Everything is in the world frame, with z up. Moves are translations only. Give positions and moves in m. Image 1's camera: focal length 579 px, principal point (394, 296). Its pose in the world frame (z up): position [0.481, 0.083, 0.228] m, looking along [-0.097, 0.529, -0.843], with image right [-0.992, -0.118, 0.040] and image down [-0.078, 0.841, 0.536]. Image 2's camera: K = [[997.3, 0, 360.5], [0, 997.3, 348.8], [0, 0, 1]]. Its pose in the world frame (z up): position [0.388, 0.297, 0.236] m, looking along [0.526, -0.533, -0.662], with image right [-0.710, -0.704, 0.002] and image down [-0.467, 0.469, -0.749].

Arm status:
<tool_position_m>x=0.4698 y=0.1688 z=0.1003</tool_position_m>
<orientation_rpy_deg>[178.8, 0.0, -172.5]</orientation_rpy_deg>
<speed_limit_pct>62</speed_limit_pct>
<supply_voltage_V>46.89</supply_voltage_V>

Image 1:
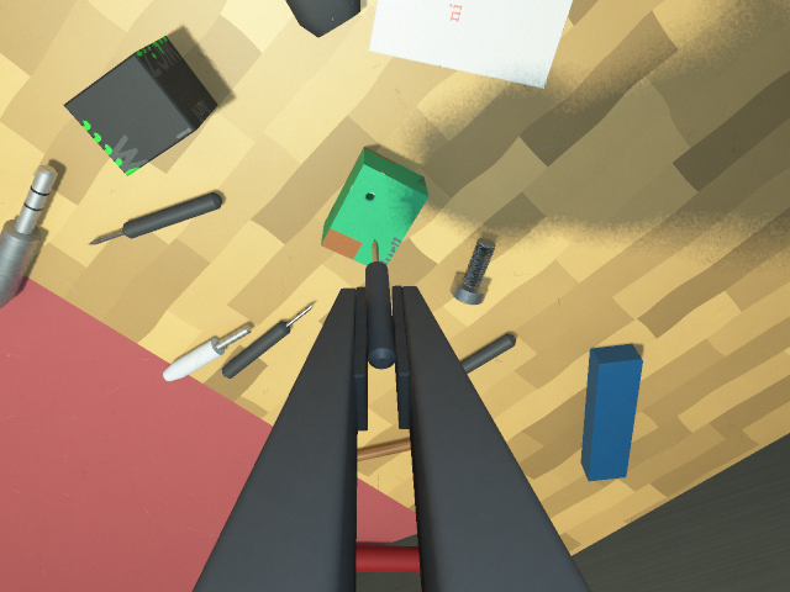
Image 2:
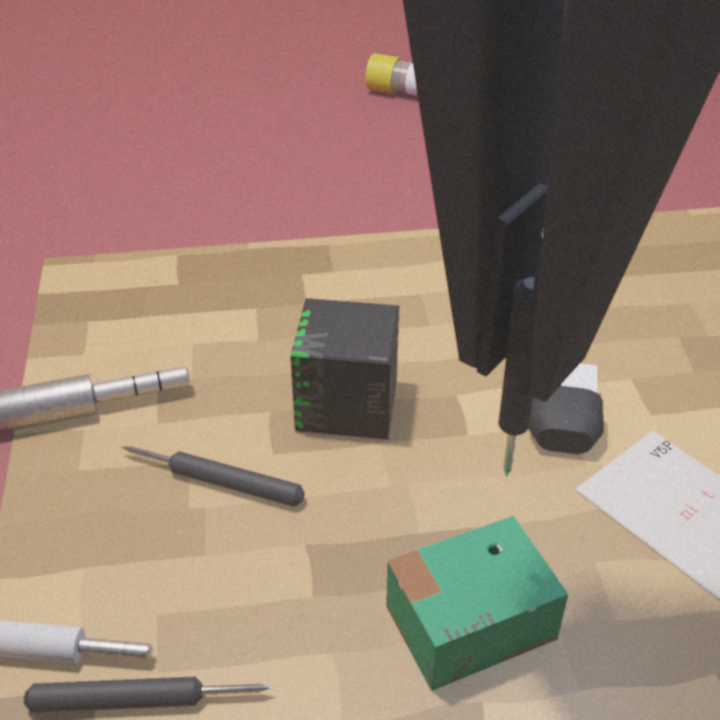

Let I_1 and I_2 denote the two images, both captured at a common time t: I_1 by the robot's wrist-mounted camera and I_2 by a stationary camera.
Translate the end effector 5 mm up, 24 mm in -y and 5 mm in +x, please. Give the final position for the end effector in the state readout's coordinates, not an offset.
x=0.4748 y=0.1448 z=0.1053
